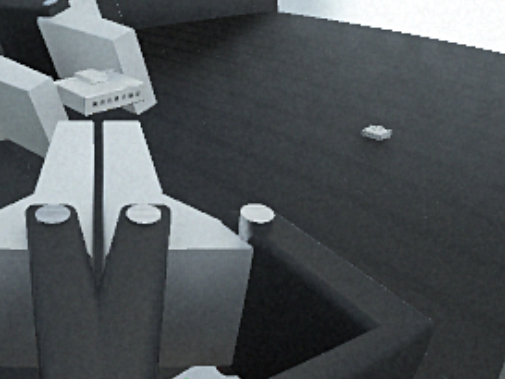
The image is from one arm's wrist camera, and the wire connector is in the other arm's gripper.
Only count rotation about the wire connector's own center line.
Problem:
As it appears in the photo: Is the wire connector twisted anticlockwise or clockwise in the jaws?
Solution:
clockwise
